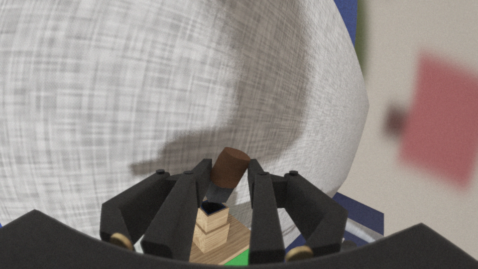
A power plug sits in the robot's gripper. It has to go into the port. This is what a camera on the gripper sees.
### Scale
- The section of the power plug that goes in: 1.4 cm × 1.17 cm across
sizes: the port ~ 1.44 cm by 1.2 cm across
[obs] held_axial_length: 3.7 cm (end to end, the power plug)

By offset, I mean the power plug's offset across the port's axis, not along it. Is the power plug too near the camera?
No
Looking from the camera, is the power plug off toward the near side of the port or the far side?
Far side
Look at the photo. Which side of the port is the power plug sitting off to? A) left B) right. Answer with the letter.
B
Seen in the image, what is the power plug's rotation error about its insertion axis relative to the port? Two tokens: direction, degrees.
clockwise 15
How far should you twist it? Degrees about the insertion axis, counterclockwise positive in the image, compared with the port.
+15
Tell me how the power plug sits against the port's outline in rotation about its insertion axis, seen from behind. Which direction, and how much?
Clockwise, 15 degrees
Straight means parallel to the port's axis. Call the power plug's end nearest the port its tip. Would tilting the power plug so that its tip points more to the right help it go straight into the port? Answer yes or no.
yes
